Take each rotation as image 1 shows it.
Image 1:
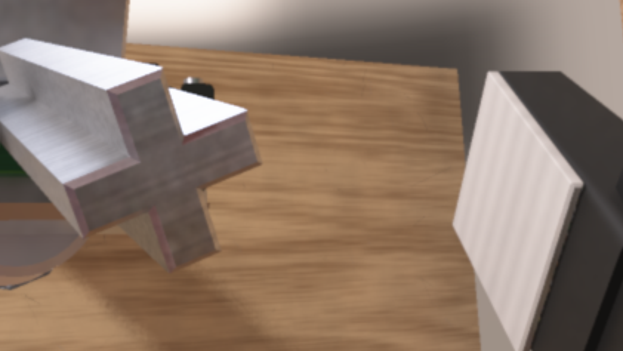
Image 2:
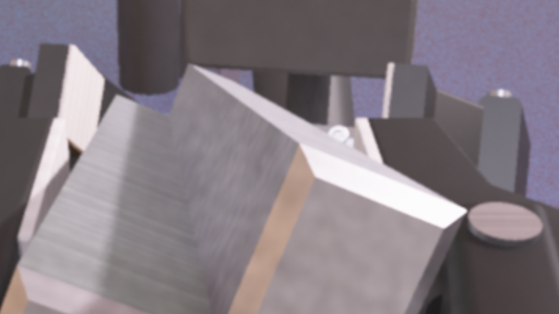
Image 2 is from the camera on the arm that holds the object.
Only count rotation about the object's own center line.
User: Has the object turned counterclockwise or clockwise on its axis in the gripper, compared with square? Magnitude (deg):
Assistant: 22° counterclockwise
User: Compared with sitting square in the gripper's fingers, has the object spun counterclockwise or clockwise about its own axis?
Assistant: counterclockwise
